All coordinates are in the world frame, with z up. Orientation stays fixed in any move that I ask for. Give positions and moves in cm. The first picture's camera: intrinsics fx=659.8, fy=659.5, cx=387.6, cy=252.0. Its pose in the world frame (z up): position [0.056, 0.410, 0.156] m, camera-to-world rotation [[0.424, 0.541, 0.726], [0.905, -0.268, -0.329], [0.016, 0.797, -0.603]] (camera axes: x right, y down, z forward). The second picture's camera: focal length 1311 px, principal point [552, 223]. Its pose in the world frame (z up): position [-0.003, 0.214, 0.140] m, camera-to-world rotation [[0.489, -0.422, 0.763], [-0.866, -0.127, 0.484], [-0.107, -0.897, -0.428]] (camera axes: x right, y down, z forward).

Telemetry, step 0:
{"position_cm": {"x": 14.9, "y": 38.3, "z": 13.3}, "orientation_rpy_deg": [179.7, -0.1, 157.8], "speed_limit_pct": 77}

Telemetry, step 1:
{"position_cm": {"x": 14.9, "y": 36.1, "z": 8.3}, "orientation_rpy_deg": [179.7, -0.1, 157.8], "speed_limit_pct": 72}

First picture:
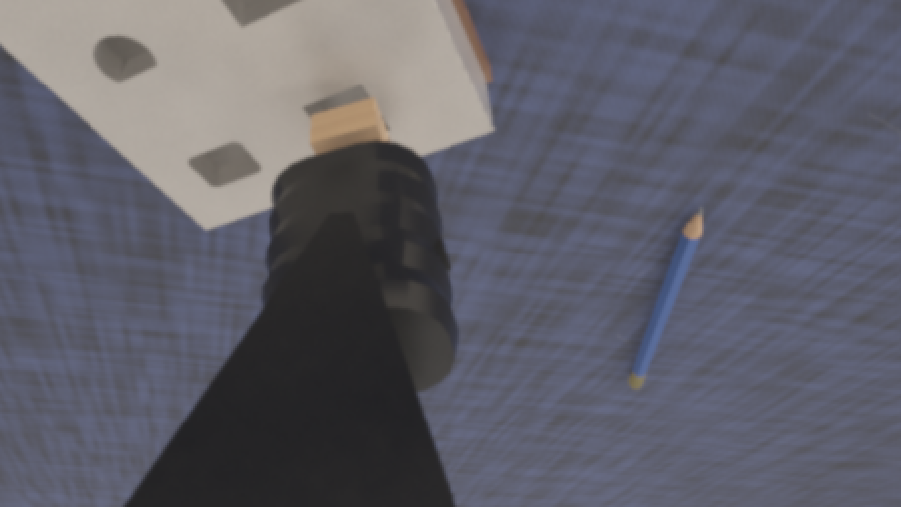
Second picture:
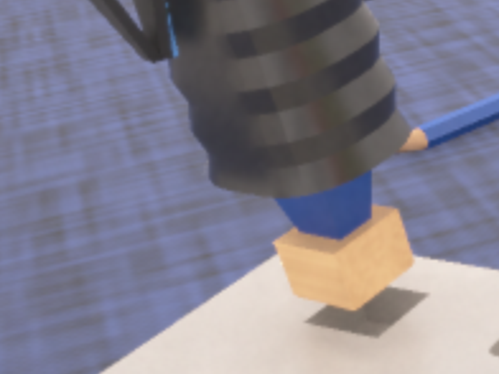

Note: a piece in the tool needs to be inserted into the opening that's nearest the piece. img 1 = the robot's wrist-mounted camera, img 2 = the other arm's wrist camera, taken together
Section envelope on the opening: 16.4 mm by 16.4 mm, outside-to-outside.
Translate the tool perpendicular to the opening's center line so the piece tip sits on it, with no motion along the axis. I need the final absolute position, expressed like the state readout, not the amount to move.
{"x": 14.9, "y": 35.9, "z": 8.3}
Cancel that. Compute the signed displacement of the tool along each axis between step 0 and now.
{"x": 0.0, "y": -2.2, "z": -5.0}
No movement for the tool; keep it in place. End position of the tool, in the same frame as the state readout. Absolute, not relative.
{"x": 14.9, "y": 36.1, "z": 8.3}
